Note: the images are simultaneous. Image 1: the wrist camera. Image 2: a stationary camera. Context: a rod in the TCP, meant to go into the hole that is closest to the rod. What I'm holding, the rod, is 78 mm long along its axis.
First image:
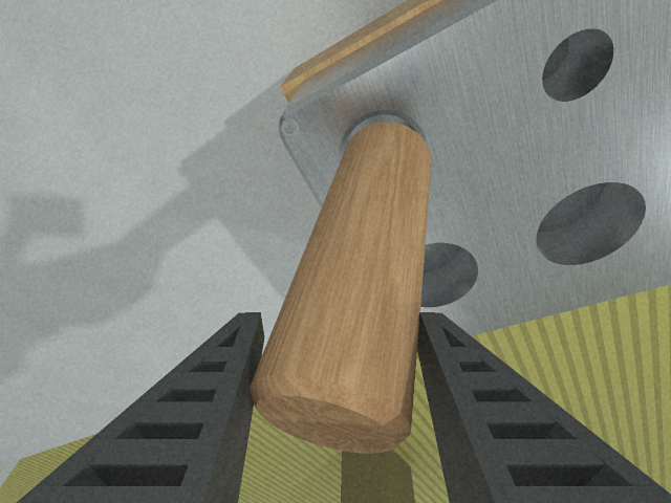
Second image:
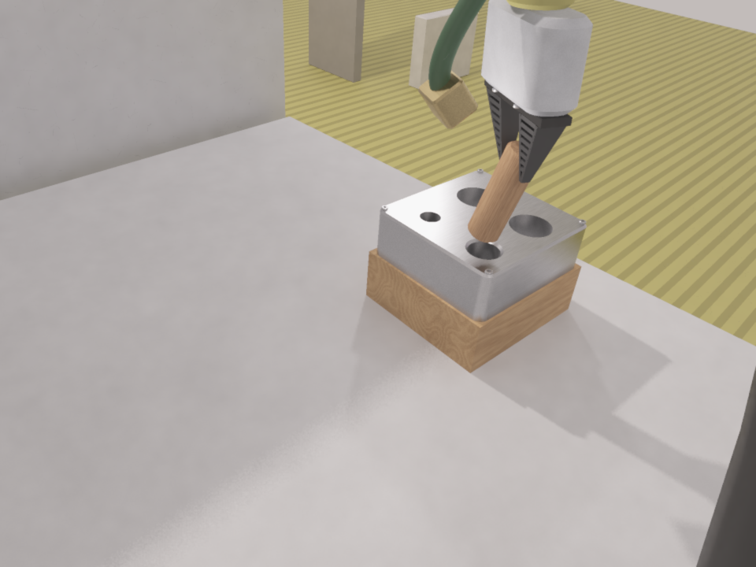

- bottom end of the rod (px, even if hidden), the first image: (386, 161)
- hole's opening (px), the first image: (382, 156)
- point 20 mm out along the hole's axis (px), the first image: (386, 181)
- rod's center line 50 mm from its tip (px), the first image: (357, 287)
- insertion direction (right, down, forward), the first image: [0.05, -0.62, 0.79]
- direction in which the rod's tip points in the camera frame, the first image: [0.23, -0.72, 0.65]
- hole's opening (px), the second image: (484, 248)
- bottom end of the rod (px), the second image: (482, 233)
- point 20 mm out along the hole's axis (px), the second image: (488, 227)
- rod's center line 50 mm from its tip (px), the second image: (508, 182)
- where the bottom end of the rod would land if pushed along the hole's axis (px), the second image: (479, 249)
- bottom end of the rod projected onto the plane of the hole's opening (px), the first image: (383, 143)
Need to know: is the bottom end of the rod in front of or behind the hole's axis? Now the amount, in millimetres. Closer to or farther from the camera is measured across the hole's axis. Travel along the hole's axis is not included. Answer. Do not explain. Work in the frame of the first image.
in front, 4.3 mm
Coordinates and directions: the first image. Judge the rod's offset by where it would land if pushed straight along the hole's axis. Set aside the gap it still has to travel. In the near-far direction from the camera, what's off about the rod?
It's too near the camera.
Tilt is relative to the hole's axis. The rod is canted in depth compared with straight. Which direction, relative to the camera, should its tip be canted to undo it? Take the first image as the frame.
Away from the camera
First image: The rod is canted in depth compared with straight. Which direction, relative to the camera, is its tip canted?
Toward the camera
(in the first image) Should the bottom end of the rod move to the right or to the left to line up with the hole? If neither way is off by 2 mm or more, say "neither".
neither
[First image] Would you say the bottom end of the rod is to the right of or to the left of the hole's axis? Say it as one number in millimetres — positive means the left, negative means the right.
-1.2
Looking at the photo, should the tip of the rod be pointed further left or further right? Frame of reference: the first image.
It should be pointed further left.
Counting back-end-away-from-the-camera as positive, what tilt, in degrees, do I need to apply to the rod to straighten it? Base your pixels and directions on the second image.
5 degrees
